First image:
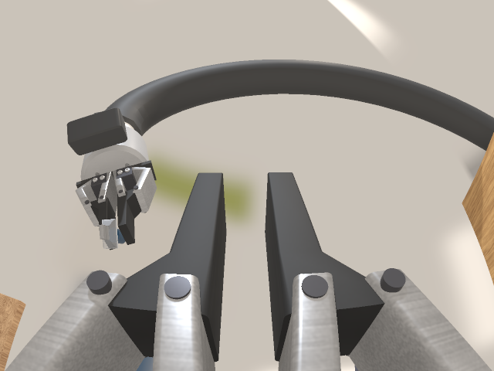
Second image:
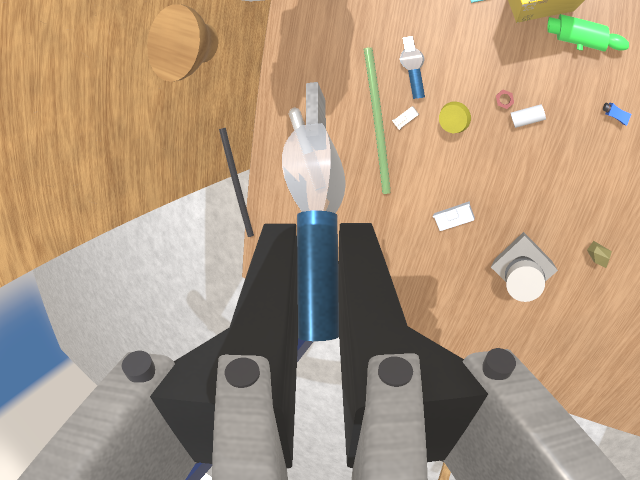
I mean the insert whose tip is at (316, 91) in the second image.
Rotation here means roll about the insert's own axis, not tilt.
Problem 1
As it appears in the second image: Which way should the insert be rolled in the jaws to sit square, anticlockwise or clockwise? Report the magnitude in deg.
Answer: 12° clockwise
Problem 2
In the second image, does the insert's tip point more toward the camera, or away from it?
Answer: away
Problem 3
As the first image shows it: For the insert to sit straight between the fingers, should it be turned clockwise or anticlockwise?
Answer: anticlockwise
